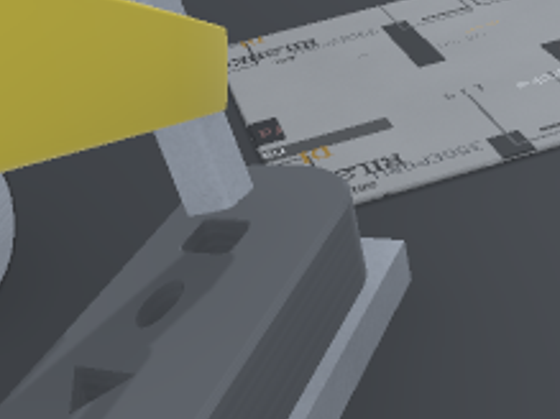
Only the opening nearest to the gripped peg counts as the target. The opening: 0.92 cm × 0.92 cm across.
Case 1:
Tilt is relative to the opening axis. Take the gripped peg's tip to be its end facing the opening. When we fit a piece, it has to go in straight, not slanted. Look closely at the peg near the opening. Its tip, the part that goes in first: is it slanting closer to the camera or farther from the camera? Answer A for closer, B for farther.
A
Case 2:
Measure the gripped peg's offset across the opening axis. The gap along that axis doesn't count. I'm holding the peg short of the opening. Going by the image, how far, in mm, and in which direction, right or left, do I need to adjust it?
2.2 mm, left
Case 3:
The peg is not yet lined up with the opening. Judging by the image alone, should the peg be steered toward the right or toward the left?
Toward the left
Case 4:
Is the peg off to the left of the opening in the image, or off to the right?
It's off to the right.
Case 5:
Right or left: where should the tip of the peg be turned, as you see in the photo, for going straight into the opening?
left
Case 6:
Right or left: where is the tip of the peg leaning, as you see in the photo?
right
